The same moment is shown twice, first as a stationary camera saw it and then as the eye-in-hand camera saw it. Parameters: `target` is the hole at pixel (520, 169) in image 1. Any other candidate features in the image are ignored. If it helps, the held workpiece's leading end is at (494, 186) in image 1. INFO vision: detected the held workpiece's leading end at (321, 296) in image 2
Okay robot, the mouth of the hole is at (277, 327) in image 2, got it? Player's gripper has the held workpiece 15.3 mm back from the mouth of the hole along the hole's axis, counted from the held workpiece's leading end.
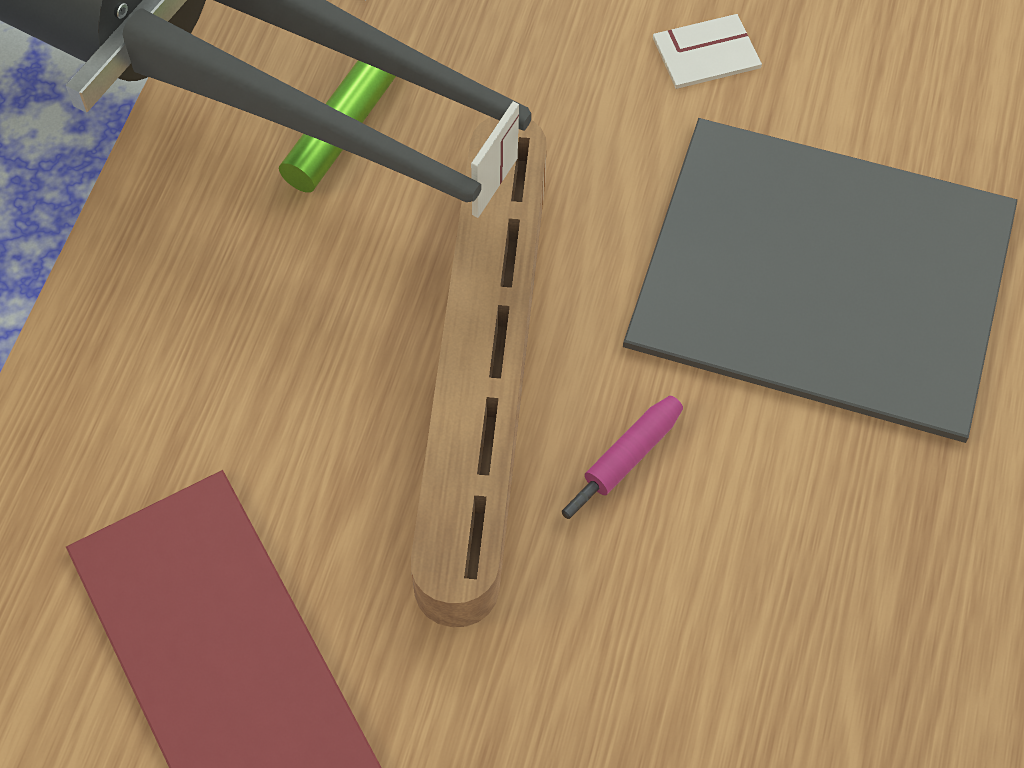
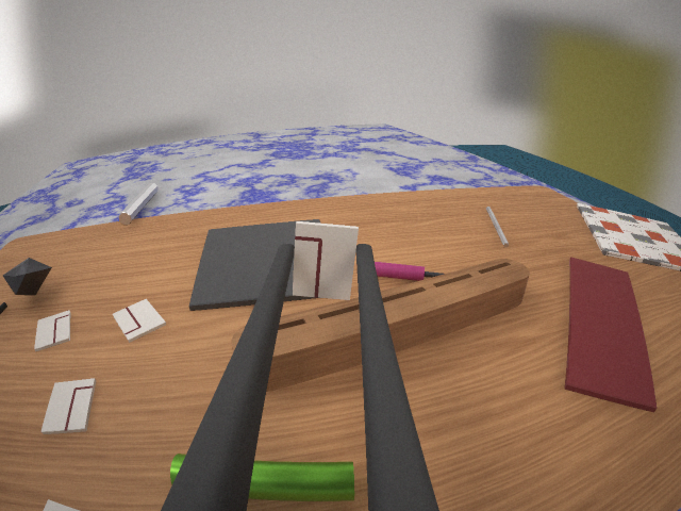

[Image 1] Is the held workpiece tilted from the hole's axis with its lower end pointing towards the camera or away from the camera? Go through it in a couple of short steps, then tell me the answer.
If it were straight, the held workpiece would be seen about 36° from end-on
It's seen about 29° from end-on
Its tail end leans 36 - 29 = 7° towards the camera, so its lower end points away from the camera
Final answer: Away

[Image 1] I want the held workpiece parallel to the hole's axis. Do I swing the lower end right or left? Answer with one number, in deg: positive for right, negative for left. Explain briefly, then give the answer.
Lower end at (494, 186)
30 mm back along its center line: (495, 136)
If it were straight, that would be at (494, 126)
The difference has a component of 1.0 px right
At about 3.44 px/mm, that's 1.0 / 3.44 = 0.3 mm
Its tail end leans asin(0.3 / 30) = 1° that way, so its lower end points left
Final answer: +1

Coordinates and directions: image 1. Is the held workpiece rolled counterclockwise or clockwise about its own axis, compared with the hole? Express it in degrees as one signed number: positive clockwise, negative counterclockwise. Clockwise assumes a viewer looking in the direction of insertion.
+24

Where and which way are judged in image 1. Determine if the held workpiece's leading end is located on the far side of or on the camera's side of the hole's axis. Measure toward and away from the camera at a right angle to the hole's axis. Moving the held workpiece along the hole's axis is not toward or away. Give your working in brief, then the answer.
Image 1: lower end at (494, 186), hole at (520, 169)
Image 2: lower end at (321, 296), hole at (277, 327)
Let g be the gap along the axis, d the offset away from image 1's camera, and s the offset to the right in image 1
s ≈ -8.0 mm
In image 1 it looks -5.5 mm out along the axis: 0.59 g + 0.81 d + 0.01 s = -5.5
In image 2 it looks 10.5 mm out along the axis: 0.79 g - 0.18 d + 0.59 s = 10.5
Solving: g = 15.2 mm, d = -17.8 mm
Final answer: Camera's side

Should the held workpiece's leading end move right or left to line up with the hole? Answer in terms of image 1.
Right

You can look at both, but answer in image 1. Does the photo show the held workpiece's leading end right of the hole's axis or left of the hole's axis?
Left

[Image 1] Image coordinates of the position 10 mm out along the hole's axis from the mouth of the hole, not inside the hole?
(520, 150)

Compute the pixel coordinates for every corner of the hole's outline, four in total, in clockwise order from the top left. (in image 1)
(518, 137), (529, 138), (522, 202), (510, 201)

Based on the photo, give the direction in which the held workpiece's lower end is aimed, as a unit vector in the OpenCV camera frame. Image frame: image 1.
[-0.01, 0.37, 0.93]

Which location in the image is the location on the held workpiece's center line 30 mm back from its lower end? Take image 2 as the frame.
(326, 229)

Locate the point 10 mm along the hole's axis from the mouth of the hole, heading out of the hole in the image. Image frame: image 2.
(275, 309)

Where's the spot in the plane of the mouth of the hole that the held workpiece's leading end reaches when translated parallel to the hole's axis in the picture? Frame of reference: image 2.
(322, 325)

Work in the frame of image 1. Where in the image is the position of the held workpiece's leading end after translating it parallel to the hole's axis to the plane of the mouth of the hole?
(495, 215)

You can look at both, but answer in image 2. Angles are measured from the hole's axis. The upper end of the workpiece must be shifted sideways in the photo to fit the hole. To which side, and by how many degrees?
Left, 6°
